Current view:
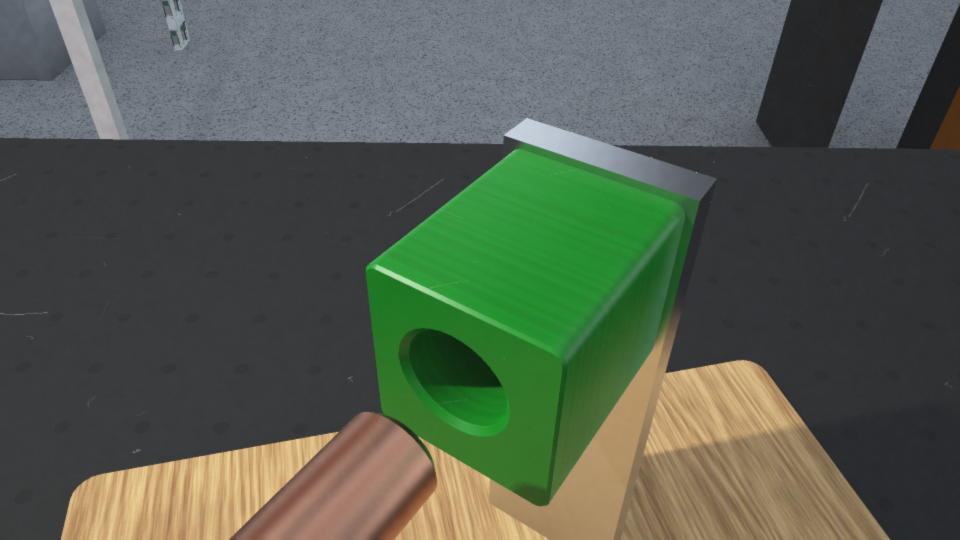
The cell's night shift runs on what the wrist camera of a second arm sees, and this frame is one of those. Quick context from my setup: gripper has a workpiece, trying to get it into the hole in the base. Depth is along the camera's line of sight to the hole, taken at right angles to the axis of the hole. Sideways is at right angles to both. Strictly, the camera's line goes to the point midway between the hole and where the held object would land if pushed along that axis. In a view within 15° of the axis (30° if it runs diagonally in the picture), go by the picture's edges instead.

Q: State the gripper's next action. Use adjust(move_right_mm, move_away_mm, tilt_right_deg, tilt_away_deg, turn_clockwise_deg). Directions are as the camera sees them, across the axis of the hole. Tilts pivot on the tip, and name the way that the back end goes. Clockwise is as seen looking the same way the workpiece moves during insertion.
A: adjust(-1.1, 1.5, 0, 0, 0)
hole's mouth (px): (451, 384)
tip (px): (399, 447)
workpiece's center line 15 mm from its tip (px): (349, 502)
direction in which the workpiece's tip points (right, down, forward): [0.56, -0.52, 0.65]
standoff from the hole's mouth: 20 mm
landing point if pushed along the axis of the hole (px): (457, 384)
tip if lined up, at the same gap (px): (393, 446)
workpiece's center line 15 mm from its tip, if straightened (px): (349, 502)
